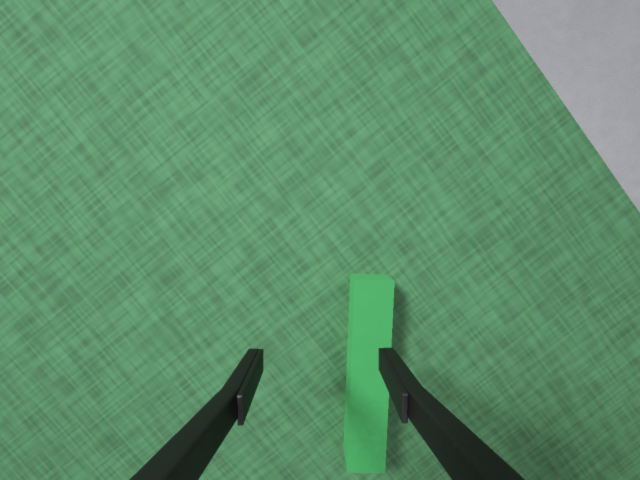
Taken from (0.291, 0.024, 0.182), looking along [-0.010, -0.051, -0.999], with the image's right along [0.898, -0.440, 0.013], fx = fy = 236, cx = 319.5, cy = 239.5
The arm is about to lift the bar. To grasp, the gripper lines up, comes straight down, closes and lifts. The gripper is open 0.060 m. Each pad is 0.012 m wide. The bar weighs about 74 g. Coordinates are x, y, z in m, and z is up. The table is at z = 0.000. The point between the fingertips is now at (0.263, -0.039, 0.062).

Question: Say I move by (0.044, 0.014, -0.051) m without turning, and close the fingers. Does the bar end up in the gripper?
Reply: Yes
